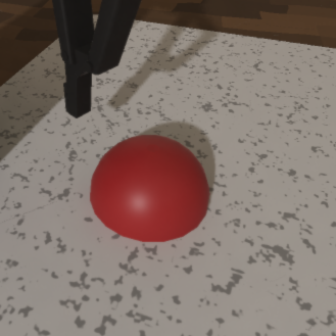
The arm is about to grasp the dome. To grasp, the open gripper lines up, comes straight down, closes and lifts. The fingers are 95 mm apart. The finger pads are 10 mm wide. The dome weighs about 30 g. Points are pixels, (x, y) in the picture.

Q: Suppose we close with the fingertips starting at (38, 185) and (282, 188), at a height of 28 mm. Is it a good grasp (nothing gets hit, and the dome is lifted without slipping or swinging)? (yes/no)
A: no
